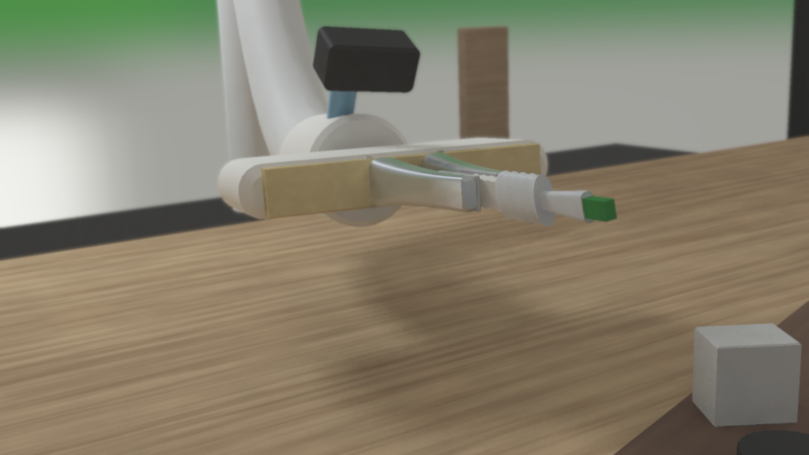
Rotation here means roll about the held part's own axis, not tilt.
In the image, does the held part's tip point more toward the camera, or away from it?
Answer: Toward
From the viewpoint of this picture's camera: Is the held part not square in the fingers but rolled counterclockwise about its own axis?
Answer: Yes
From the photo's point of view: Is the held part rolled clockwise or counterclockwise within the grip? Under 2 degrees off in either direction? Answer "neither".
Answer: Counterclockwise
